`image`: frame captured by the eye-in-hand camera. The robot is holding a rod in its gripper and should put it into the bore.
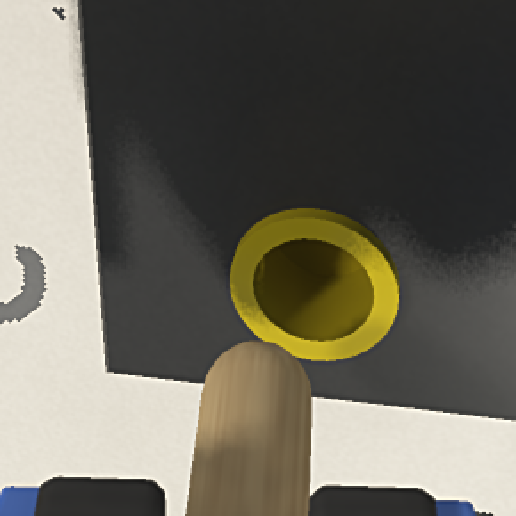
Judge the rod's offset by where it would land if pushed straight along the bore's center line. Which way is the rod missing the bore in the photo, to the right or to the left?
It's missing it to the left.

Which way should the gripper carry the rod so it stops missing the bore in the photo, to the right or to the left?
It should carry it to the right.

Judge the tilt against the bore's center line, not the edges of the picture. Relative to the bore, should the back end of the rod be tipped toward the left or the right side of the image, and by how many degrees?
Toward the left side, 8 degrees

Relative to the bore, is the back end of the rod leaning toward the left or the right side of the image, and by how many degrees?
Toward the right side, 8 degrees

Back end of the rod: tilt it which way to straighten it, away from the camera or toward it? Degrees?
Toward the camera, 8°
